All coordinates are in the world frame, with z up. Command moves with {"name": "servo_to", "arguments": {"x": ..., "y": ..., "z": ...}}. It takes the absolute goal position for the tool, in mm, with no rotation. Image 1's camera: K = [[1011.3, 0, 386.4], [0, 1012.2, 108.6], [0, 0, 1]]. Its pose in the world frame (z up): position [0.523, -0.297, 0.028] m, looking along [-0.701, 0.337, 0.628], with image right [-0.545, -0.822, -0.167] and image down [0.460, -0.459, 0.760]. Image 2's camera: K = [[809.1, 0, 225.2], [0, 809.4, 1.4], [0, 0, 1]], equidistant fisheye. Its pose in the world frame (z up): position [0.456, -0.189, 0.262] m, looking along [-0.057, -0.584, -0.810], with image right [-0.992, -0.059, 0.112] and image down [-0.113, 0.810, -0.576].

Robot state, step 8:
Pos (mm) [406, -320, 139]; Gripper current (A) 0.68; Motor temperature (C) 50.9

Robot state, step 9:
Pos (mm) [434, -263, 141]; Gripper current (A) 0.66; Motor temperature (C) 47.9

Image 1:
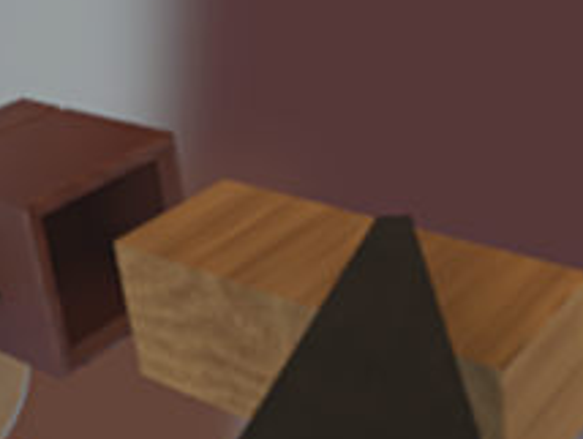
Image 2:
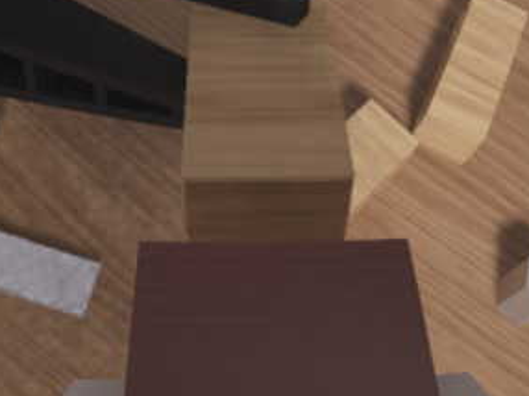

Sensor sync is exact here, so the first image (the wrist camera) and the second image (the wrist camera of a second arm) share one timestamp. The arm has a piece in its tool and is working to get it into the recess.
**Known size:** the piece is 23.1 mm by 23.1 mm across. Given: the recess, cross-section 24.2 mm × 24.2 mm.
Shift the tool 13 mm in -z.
{"name": "servo_to", "arguments": {"x": 434, "y": -263, "z": 128}}

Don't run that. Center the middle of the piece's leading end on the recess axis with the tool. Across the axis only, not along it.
{"name": "servo_to", "arguments": {"x": 434, "y": -263, "z": 141}}
